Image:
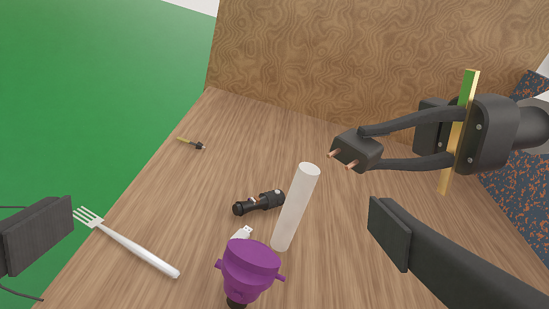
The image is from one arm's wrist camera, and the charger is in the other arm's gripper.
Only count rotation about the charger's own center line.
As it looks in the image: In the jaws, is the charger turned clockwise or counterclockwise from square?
clockwise

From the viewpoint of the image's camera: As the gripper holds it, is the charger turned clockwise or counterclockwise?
clockwise

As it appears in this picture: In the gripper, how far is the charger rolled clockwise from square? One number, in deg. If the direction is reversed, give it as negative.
16

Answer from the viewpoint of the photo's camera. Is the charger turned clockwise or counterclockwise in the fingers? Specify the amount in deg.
clockwise, 16 degrees
